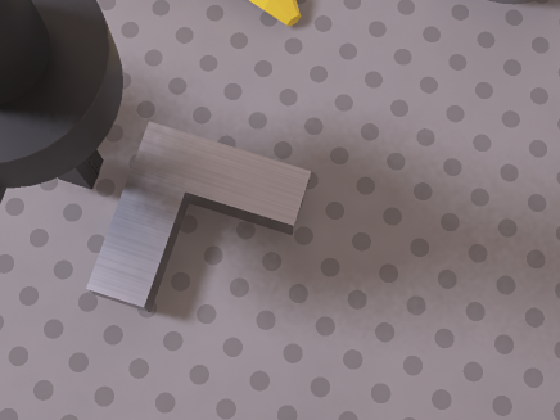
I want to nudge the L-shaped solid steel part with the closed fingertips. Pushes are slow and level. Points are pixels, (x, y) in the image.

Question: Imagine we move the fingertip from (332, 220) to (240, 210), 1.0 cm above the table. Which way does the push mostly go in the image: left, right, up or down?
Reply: left

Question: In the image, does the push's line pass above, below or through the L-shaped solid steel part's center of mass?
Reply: Through it

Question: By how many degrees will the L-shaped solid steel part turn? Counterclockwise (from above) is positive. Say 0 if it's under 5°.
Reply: 0
